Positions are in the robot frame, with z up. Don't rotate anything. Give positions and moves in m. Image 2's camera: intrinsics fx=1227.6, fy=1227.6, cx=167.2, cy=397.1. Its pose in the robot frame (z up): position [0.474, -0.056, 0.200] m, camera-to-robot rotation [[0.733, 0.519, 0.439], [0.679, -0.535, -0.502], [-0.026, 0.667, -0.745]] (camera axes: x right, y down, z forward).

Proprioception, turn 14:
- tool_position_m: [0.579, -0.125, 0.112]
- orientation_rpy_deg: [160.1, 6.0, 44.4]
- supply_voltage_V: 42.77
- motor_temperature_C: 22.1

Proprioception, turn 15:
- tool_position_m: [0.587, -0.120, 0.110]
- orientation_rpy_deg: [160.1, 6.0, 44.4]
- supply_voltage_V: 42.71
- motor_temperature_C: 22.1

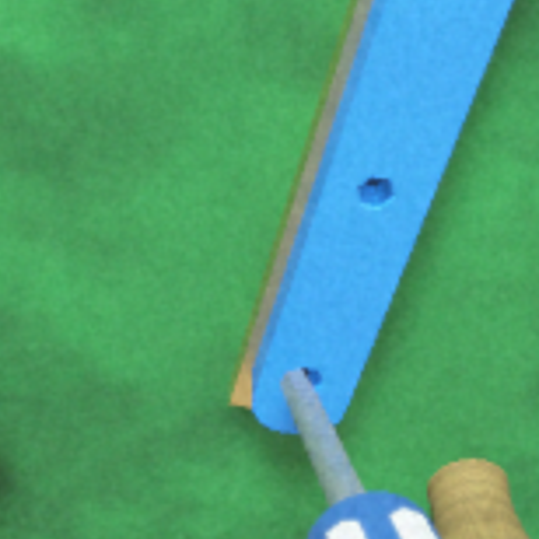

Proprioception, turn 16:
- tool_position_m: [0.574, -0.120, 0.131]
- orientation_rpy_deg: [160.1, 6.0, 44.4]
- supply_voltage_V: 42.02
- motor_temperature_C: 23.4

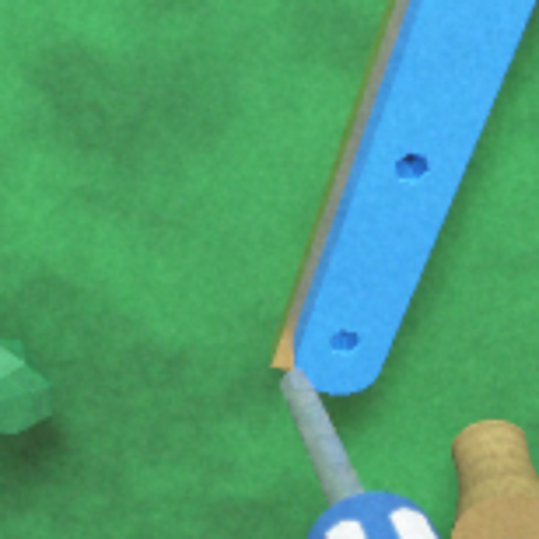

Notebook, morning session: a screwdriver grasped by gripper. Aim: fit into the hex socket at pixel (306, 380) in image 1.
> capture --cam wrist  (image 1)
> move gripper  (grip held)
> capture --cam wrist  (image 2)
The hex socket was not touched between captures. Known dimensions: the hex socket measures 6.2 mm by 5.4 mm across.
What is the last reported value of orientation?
[160.1, 6.0, 44.4]
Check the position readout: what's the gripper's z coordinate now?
0.131
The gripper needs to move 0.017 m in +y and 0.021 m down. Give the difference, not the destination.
[0.000, 0.017, -0.021]
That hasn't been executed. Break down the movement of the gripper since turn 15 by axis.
[-0.013, 0.000, 0.021]
